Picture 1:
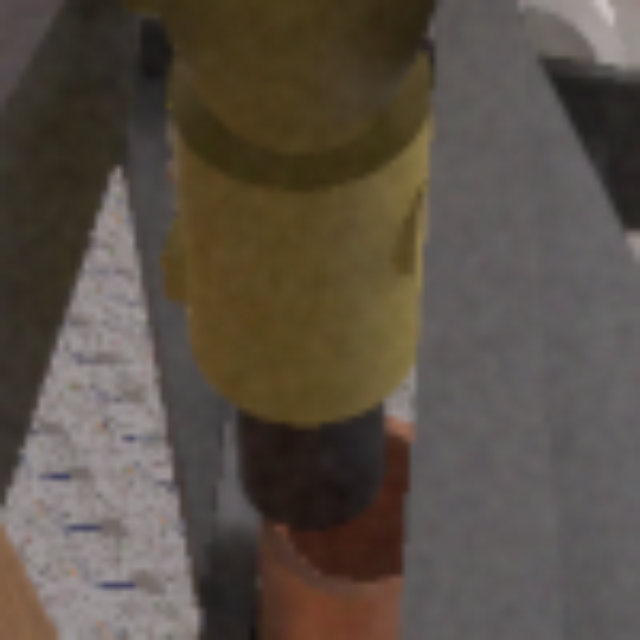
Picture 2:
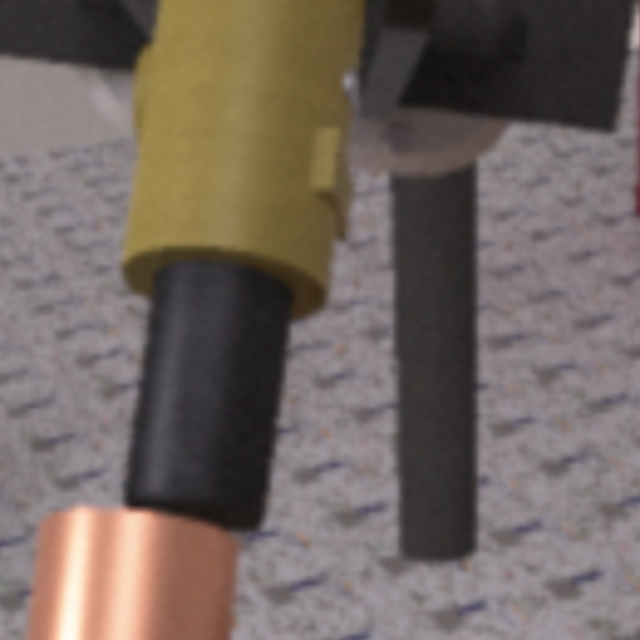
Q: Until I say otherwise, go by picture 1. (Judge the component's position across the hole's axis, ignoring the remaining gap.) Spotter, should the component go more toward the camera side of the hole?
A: Yes
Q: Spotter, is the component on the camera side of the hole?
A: No
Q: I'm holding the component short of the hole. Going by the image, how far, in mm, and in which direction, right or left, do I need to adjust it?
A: 4.2 mm, right
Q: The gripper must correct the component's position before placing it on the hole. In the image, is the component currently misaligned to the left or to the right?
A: To the left
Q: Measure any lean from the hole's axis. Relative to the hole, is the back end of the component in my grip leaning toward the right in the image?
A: No
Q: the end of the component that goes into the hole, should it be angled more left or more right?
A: left
